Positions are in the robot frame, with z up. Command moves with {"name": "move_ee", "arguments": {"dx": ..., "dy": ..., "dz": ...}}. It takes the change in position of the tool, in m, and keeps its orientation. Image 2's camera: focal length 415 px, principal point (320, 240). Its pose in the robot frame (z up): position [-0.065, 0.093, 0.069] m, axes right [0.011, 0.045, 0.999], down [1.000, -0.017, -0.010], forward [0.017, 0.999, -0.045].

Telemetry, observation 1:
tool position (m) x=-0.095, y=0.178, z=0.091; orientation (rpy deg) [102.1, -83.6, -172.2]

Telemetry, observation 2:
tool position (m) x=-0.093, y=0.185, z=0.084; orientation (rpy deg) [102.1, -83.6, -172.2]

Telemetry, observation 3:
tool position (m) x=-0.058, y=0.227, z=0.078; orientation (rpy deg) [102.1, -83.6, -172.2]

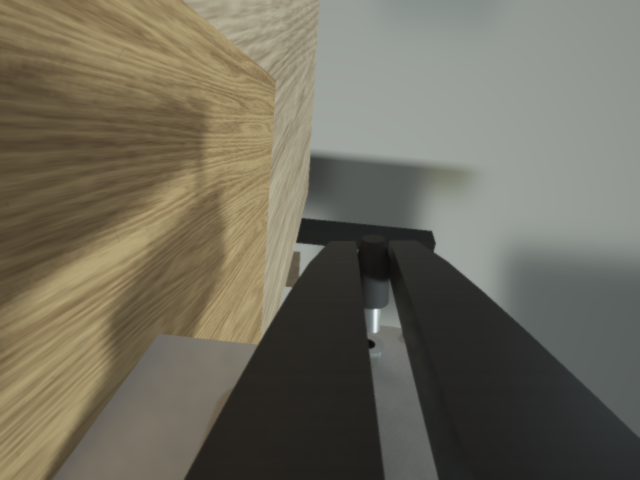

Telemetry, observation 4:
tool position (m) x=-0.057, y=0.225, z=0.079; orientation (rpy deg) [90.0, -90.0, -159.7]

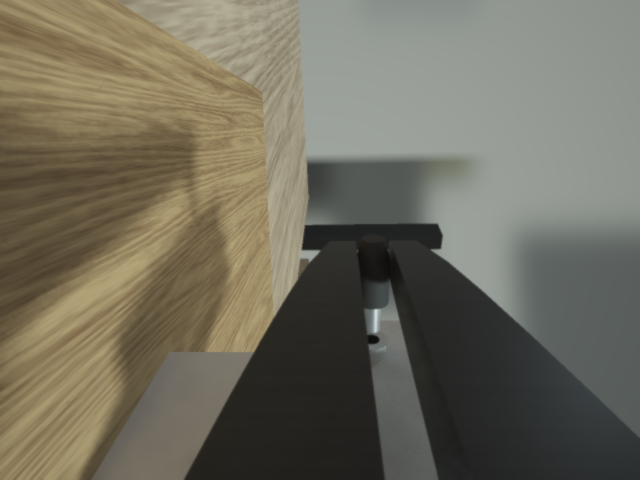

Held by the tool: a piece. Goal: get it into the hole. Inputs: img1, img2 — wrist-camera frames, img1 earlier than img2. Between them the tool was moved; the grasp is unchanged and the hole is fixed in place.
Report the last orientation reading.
[90.0, -90.0, -159.7]

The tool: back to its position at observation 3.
{"name": "move_ee", "arguments": {"dx": -0.001, "dy": 0.002, "dz": -0.001}}

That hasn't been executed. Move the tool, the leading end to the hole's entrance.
{"name": "move_ee", "arguments": {"dx": 0.003, "dy": 0.001, "dz": 0.000}}
